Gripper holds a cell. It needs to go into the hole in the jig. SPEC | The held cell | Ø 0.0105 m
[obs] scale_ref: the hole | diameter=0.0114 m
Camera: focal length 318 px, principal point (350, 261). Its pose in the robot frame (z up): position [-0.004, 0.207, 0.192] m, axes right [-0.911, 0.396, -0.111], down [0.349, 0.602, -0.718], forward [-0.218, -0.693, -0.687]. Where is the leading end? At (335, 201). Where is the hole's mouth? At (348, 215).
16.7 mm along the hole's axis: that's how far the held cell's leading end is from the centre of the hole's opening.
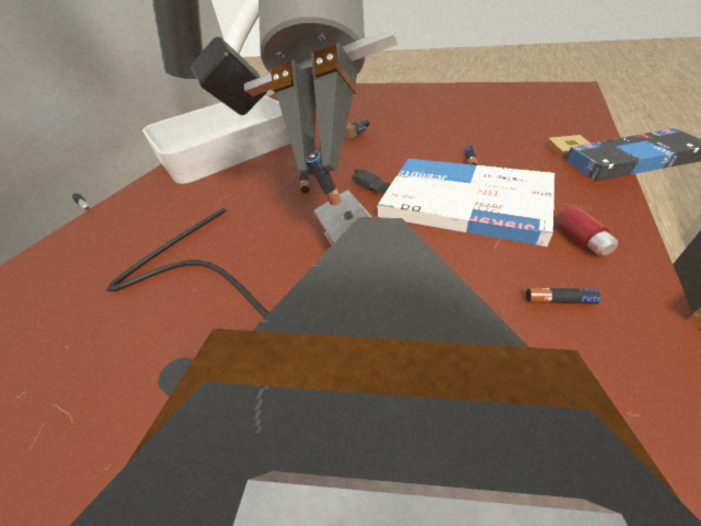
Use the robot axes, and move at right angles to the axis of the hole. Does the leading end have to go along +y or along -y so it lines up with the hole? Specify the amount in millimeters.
3.4 mm +y
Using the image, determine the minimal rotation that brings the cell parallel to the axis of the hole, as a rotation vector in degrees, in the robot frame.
[3, -1, -1]
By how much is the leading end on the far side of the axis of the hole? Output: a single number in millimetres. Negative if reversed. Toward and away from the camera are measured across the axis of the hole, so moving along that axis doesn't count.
2.9
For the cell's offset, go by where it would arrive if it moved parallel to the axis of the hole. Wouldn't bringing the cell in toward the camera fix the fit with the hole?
Yes
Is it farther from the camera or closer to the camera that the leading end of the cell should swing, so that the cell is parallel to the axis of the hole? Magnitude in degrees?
3° closer
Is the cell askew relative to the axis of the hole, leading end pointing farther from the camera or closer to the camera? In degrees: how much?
3° farther
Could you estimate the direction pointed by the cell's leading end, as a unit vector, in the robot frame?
[-0.27, -0.05, -0.96]
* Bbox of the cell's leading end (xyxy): [329, 196, 341, 205]
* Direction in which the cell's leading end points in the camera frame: [0.33, 0.57, 0.76]
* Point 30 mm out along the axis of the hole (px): (335, 187)
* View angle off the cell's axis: 52°
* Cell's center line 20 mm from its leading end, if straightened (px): (325, 181)
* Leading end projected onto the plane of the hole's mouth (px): (343, 215)
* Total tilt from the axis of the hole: 3°
